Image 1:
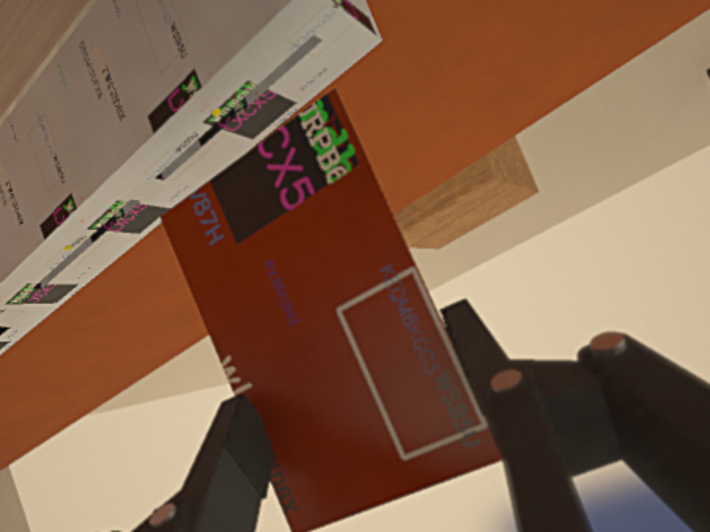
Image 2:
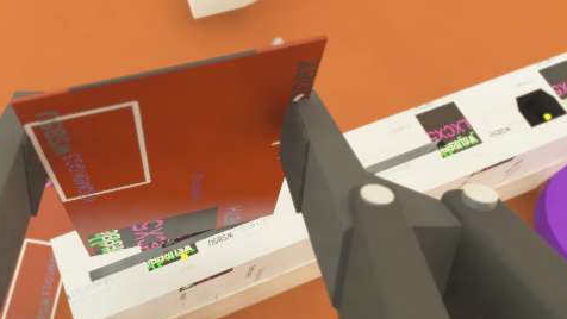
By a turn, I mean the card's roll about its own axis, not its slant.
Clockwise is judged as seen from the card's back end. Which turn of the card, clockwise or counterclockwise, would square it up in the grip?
clockwise
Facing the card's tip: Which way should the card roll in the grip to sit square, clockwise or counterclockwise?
counterclockwise
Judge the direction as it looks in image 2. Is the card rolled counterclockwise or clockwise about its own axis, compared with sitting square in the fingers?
counterclockwise
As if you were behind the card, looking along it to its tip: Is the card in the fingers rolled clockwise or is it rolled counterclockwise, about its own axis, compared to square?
counterclockwise
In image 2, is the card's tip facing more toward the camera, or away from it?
away
